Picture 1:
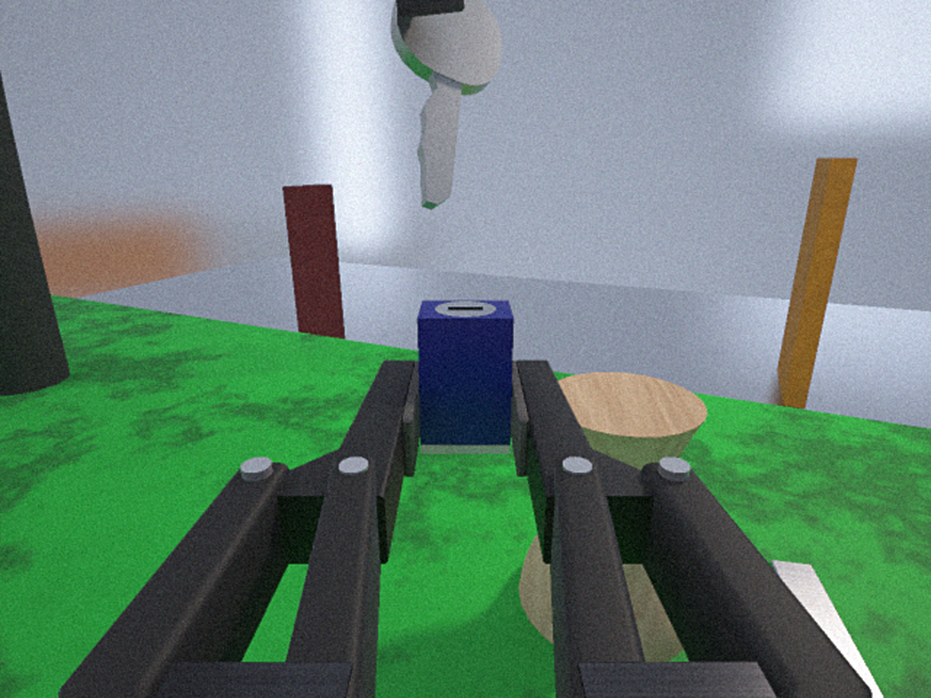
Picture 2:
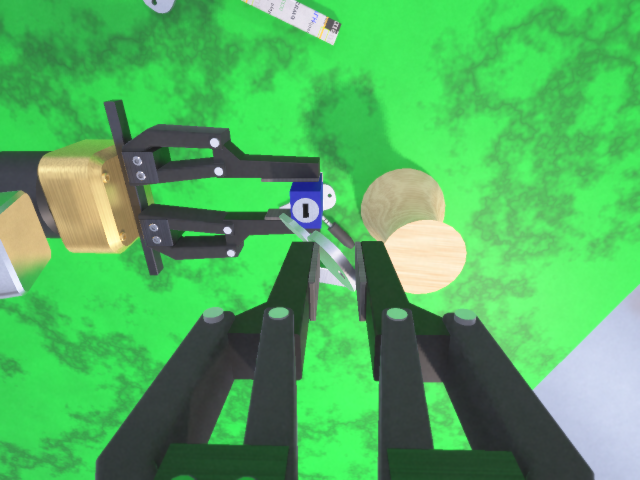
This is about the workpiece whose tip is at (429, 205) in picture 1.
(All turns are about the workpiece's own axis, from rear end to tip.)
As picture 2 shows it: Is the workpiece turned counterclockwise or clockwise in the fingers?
counterclockwise
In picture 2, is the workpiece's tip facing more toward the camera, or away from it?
away
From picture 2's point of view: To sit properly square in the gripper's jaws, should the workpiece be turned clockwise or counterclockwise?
clockwise
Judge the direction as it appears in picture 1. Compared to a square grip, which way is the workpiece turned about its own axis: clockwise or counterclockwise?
clockwise
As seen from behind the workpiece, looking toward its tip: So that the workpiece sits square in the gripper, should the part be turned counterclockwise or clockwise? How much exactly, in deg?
25° clockwise
